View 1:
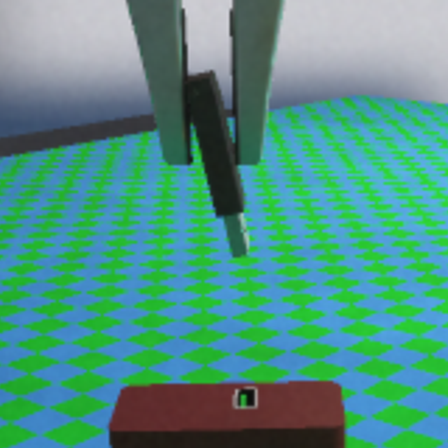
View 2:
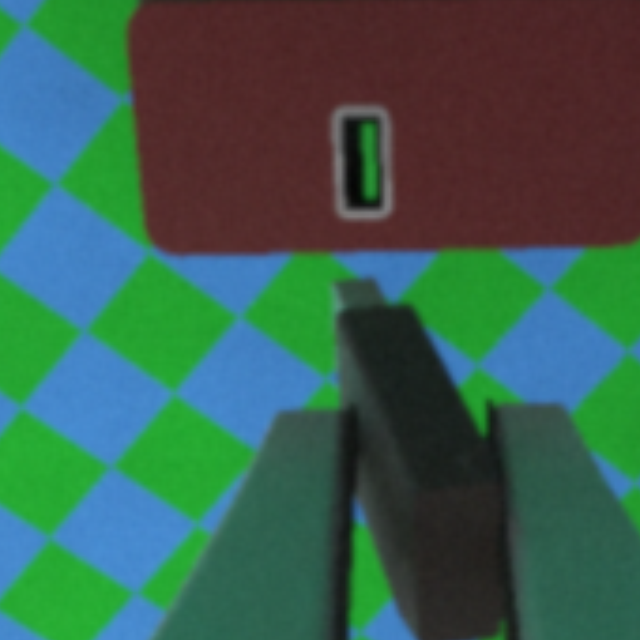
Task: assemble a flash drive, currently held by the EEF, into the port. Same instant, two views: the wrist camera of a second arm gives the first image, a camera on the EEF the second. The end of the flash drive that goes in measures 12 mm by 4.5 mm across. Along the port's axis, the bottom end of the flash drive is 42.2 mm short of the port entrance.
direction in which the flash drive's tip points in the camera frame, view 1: [0.19, 0.90, 0.39]
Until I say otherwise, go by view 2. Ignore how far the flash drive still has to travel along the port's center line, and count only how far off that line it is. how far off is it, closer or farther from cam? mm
farther, 3.9 mm
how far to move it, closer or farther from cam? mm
closer, 3.9 mm
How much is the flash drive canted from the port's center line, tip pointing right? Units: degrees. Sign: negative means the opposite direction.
-11
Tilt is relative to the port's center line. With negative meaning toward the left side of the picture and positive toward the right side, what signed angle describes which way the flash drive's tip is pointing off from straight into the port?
-11°
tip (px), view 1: (241, 250)
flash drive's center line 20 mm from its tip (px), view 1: (224, 179)
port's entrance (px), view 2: (362, 163)
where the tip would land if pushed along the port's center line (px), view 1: (246, 392)
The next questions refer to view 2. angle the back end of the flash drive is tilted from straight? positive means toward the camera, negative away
+2°
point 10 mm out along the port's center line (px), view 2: (360, 190)
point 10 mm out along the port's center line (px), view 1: (244, 365)
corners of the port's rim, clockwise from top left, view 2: (339, 114), (381, 113), (384, 210), (344, 211)
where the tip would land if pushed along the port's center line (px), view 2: (363, 193)
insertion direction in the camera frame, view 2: [-0.06, -0.41, 0.91]
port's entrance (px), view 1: (246, 398)
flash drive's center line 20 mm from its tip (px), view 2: (392, 416)
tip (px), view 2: (355, 332)
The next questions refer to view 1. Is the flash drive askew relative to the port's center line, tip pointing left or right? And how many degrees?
11 degrees right
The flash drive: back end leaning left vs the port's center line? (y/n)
yes
